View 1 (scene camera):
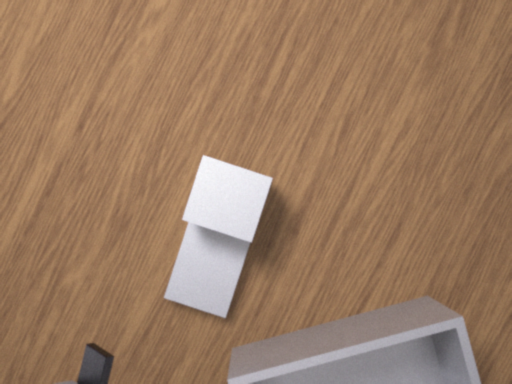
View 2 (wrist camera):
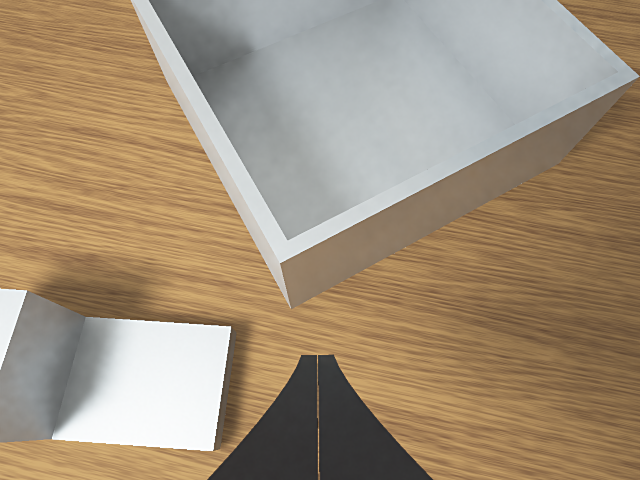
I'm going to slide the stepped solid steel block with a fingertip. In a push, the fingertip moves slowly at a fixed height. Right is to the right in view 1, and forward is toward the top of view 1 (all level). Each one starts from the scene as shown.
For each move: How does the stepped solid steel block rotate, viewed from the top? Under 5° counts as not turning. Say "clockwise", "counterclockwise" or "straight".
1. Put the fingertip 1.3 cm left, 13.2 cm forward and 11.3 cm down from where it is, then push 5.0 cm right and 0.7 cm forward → clockwise
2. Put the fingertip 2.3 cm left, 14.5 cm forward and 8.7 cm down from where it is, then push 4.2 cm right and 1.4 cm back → straight
